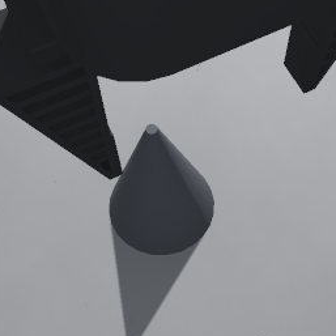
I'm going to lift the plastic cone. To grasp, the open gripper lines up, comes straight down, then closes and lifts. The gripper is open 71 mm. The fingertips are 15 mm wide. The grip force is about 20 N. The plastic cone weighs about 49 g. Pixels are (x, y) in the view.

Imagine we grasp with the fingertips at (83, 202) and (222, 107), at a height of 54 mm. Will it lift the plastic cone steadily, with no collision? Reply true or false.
true
